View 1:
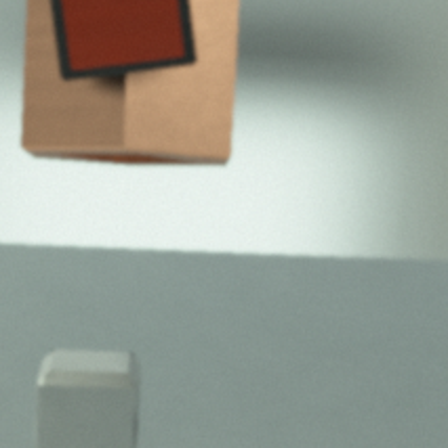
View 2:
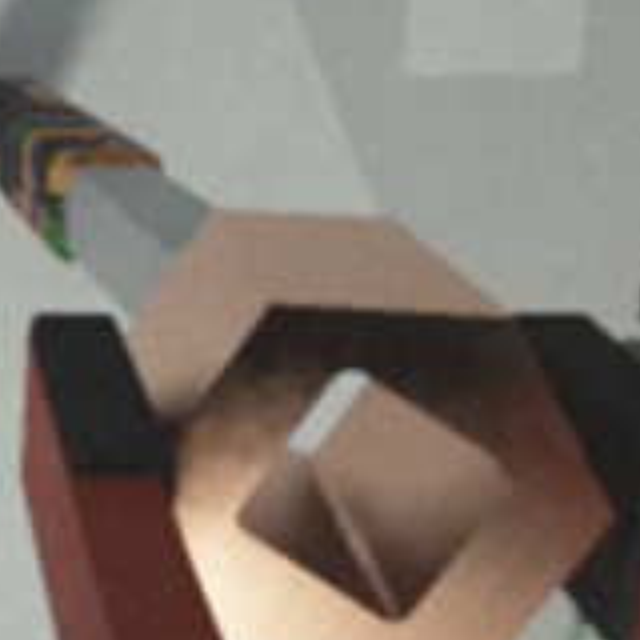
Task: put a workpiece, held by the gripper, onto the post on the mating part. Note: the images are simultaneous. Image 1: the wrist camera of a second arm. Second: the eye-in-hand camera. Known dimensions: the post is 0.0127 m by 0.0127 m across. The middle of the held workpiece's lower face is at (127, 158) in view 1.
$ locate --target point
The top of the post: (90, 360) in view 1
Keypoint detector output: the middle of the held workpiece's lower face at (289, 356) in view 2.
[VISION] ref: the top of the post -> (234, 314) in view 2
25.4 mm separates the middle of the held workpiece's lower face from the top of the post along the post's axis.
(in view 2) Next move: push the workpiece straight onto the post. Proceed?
No. Swing the workpiece's tail end 10.9° right, pivoting on its leading end. Turn it 31.4° counterclockwise, as seen from its tail end. Shift the workpiece 0.0038 m right and 0.0036 m toward the bottom of the picture. Then slide it straight on.
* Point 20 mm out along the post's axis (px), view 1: (96, 204)
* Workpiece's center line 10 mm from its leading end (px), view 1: (131, 79)
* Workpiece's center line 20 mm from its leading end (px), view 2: (338, 441)
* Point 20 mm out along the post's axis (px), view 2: (307, 375)
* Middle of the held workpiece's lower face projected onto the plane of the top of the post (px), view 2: (199, 281)
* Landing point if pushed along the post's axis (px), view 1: (119, 354)

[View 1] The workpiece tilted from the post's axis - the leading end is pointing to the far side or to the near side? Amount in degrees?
Near side, 10.9°
